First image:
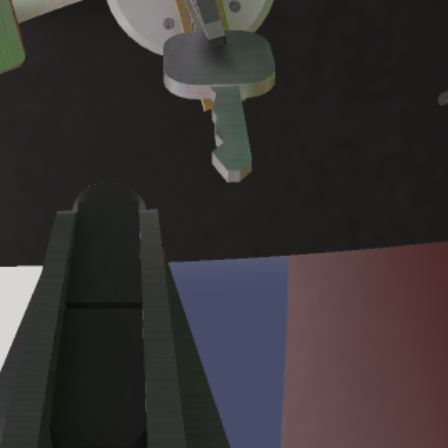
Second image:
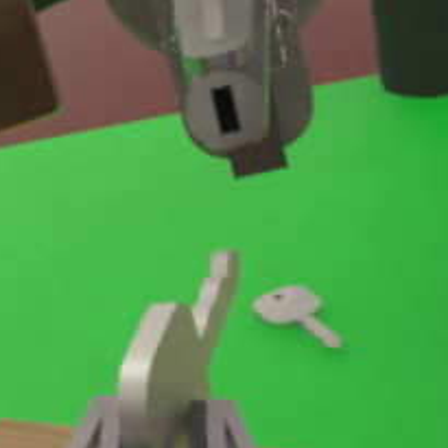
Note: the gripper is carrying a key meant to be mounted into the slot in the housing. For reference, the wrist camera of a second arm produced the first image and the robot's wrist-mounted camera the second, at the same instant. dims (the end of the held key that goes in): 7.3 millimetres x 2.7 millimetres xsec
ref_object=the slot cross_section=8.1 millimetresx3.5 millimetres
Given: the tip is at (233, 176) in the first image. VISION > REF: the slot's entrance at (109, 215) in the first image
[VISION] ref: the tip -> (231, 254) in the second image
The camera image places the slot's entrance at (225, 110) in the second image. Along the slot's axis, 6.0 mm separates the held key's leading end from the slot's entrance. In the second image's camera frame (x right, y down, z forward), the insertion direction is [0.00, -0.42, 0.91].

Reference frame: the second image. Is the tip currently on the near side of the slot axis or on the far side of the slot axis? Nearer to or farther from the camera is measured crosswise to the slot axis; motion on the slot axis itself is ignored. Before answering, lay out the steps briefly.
The second image: tip at (231, 254), slot at (225, 110)
The first image: tip at (233, 176), slot at (109, 215)
Let g be the gap along the axis, d the offset away from the second image's camera, and s the offset to the right in the second image
s ≈ -0.8 mm
In the second image it looks 24.0 mm out along the axis: 0.31 g + 0.95 d + 0.01 s = 24.0
In the first image it looks 8.2 mm out along the axis: 0.48 g + 0.2 d - 0.85 s = 8.2
Solving: g = 5.9 mm, d = 23.3 mm
Answer: far side

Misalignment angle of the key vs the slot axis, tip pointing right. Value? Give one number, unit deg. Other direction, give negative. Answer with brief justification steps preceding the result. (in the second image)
Tip at (231, 254)
30 mm back along its center line: (190, 359)
If it were straight, that would be at (237, 344)
The difference has a component of 48.0 px left
At about 6.93 px/mm, that's 48.0 / 6.93 = 6.9 mm
Its back end leans asin(6.9 / 30) = 13° that way, so its tip points right
Answer: 13

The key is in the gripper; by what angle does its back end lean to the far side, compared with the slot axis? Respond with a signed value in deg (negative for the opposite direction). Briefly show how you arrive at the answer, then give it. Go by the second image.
Tip at (231, 254)
30 mm back along its center line: (190, 359)
If it were straight, that would be at (237, 344)
The difference has a component of 14.5 px to the far side
At about 6.02 px/mm, that's 14.5 / 6.02 = 2.4 mm
Its back end leans asin(2.4 / 30) = 5° that way, so its tip points to the near side
Answer: 5

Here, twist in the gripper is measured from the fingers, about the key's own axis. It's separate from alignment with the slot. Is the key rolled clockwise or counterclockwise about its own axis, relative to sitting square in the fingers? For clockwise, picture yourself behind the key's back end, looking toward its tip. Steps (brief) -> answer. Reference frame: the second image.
Across its tip, its midline runs from (223, 255) to (239, 254)
Square in the fingers, that would run from (223, 253) to (239, 256)
So it's rolled about 14° counterclockwise
Answer: counterclockwise

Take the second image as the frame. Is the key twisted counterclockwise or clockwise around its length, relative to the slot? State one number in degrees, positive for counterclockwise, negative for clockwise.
-2

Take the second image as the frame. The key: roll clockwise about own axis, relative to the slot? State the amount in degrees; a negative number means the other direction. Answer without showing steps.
2

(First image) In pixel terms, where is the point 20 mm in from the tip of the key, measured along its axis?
(225, 115)

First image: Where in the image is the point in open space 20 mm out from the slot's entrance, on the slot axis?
(111, 168)

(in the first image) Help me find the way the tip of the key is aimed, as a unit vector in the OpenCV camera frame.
[0.00, 0.55, -0.84]

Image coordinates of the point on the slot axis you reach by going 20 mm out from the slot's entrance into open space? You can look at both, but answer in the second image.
(229, 152)

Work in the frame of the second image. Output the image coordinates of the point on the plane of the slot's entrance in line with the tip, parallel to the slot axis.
(230, 239)

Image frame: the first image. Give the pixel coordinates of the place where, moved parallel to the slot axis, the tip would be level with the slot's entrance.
(238, 191)
